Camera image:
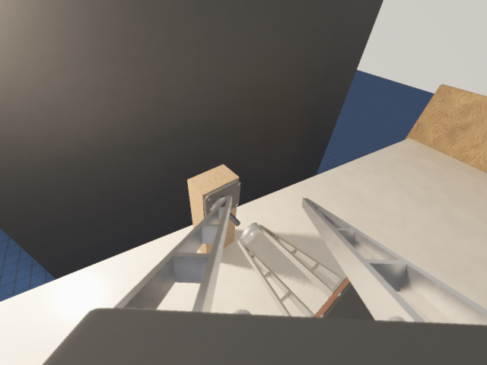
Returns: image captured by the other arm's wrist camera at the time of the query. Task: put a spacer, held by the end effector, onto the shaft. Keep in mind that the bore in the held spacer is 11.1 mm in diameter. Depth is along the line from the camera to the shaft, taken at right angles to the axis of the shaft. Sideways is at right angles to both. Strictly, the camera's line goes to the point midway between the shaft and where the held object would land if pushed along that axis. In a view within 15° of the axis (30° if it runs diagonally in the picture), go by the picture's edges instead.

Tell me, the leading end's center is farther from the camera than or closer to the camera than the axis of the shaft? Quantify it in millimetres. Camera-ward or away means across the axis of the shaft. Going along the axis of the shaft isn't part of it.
Unclear from this view: somewhere between 16.0 mm closer and 1.0 mm closer. A closer look or another angle would help.
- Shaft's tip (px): [238, 224]
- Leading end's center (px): [248, 232]
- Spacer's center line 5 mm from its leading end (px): [251, 234]
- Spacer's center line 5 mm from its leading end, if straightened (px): [251, 234]
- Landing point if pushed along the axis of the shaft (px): [237, 221]
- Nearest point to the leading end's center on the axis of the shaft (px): [249, 235]
